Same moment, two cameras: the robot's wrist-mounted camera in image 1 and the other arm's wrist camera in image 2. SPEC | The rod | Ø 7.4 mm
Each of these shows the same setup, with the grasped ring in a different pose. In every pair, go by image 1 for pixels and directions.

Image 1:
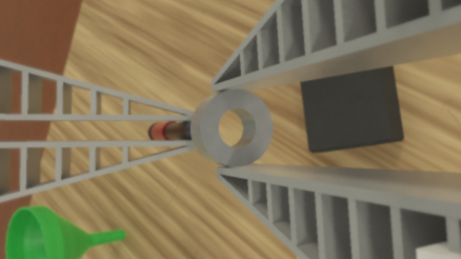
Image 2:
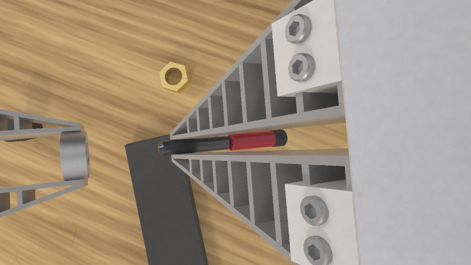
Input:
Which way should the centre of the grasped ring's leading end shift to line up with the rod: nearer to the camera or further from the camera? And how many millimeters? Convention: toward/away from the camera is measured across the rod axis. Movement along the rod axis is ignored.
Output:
further, 0.3 mm
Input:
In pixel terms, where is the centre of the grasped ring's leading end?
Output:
(225, 128)
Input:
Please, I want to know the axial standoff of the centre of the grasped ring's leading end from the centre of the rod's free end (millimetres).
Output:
32.4 mm

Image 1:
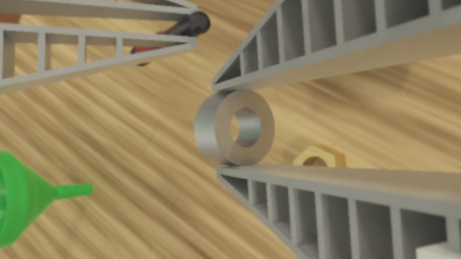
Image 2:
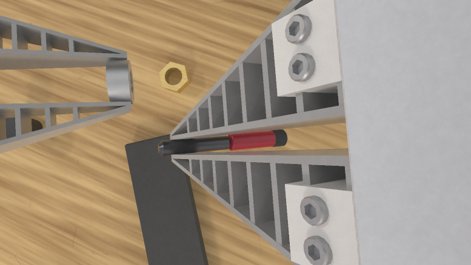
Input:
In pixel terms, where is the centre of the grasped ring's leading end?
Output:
(224, 128)
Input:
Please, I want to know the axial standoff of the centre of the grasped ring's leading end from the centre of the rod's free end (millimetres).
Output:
10.2 mm

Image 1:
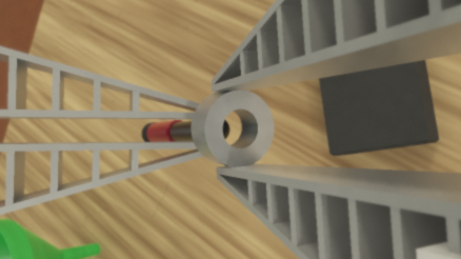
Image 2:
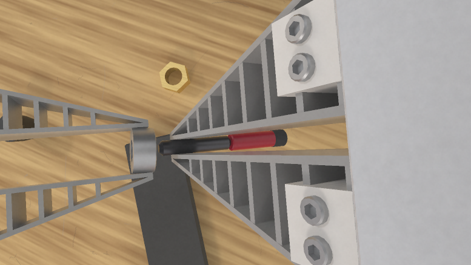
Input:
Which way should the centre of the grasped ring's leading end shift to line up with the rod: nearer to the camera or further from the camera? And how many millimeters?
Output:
0.0 mm
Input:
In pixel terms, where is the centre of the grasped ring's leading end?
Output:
(225, 127)
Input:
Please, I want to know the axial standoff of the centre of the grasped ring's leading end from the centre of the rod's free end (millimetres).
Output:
2.8 mm
